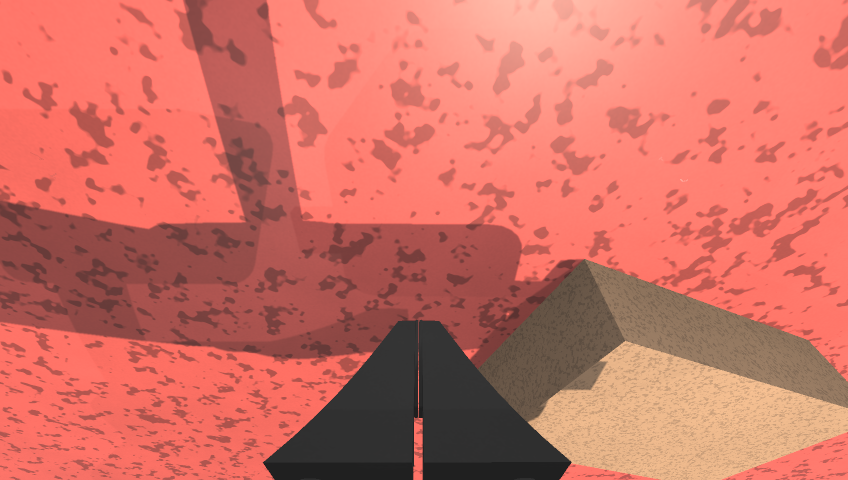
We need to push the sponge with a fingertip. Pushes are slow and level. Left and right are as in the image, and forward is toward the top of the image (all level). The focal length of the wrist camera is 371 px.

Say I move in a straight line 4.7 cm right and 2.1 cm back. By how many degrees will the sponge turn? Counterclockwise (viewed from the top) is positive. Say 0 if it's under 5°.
0
